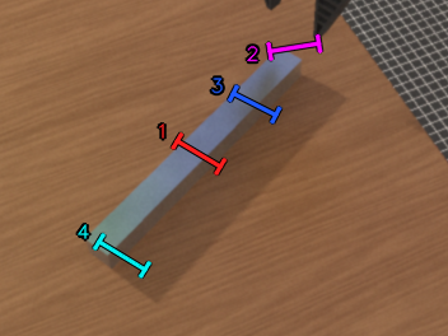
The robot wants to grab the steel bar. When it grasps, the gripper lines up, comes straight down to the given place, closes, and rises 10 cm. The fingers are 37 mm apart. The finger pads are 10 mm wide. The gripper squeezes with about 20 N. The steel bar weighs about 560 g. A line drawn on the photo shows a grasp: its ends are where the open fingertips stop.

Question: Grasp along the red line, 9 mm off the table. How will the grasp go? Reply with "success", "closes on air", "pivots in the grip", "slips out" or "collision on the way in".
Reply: success
